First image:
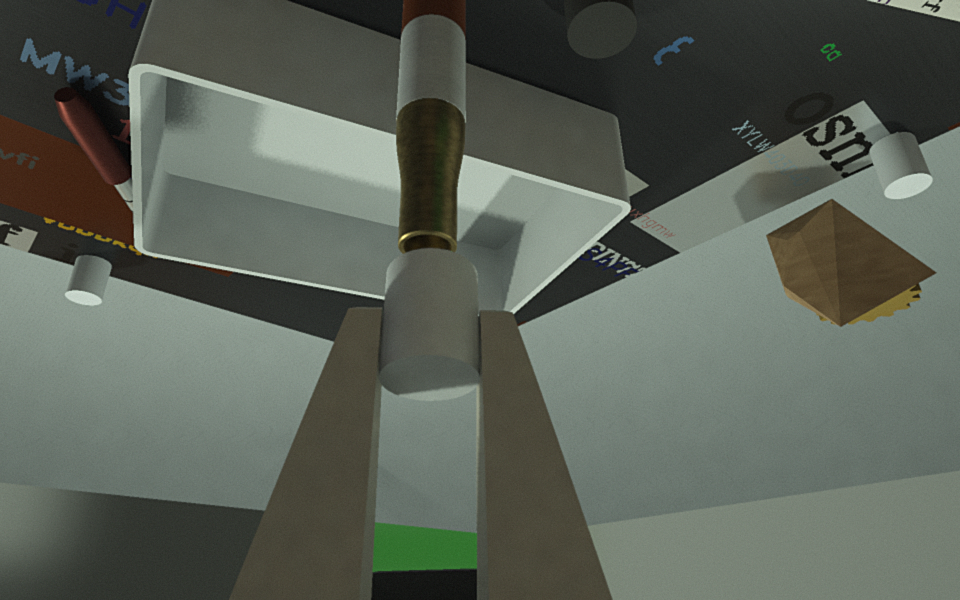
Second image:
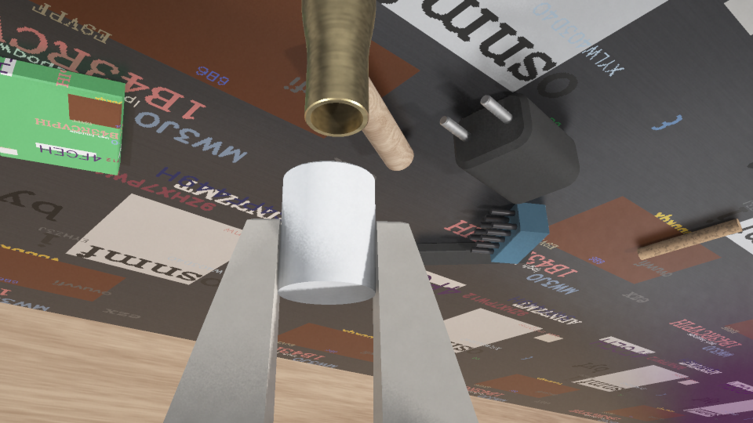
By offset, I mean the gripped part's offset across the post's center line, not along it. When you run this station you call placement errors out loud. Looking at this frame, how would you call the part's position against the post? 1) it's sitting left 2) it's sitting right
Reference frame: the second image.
1
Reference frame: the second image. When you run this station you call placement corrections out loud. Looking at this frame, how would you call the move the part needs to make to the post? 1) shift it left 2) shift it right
2
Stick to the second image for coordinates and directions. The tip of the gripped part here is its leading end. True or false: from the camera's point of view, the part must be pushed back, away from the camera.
False
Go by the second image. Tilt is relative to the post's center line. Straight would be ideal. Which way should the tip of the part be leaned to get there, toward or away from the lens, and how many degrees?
Away from the lens, 7°
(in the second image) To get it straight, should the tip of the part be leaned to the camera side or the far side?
Lean it 7° to the far side.
